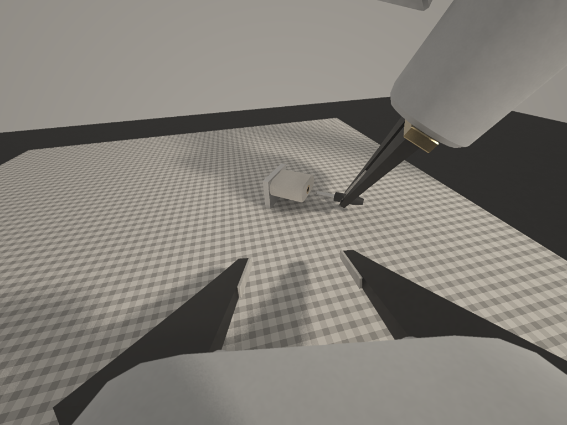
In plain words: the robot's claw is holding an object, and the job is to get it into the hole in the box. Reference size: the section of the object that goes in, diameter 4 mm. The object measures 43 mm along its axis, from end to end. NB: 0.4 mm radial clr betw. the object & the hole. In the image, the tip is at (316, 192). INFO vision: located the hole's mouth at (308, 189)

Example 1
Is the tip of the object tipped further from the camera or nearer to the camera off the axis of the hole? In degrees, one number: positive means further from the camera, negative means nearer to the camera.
2
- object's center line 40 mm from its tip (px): (359, 201)
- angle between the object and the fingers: 62°
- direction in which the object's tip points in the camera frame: [-0.90, -0.22, 0.39]
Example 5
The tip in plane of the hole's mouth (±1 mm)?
no
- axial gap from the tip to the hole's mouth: 6.4 mm
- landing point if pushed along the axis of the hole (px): (310, 191)
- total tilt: 2°
